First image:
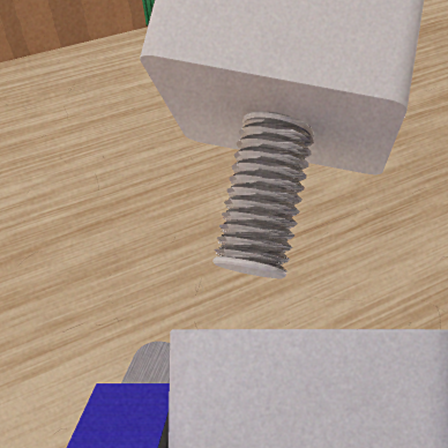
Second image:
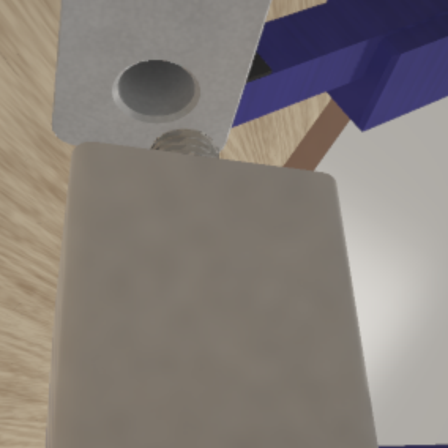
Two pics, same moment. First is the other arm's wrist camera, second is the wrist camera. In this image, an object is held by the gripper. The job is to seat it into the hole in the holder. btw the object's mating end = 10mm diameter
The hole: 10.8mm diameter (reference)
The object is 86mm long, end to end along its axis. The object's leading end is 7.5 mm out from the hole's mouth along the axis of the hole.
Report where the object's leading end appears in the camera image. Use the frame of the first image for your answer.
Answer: (249, 271)

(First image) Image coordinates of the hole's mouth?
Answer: (279, 329)

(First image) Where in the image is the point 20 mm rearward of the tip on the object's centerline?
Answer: (279, 123)

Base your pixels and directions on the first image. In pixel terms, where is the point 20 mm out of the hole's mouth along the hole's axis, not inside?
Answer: (279, 182)

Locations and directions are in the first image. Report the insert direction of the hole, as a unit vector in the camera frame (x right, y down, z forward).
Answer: [0.00, 1.00, -0.07]

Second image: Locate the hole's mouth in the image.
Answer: (156, 92)

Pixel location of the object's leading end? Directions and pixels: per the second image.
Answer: (183, 155)

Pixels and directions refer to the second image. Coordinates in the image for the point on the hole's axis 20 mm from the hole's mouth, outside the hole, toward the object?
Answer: (156, 207)

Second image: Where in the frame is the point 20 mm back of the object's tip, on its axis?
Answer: (186, 256)

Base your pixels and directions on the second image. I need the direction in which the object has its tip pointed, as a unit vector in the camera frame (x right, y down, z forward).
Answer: [-0.04, -0.73, 0.68]

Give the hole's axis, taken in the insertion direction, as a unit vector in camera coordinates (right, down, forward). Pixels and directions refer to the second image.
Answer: [-0.03, -0.85, 0.53]

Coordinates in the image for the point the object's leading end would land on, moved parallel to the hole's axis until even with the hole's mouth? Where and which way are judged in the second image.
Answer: (182, 114)

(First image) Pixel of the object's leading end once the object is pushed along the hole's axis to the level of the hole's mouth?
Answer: (248, 329)

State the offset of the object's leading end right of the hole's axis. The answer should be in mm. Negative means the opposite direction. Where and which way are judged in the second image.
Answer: +3.6

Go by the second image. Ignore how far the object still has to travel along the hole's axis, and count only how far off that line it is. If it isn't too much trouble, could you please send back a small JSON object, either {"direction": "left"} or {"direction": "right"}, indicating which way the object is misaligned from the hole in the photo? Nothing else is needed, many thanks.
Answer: {"direction": "right"}

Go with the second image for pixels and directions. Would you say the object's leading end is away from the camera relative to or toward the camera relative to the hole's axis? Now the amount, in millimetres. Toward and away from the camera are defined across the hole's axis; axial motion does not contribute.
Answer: 4.4 mm away

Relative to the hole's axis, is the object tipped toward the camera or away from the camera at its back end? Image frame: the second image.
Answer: toward

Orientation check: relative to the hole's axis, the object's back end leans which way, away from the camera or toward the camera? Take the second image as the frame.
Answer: toward
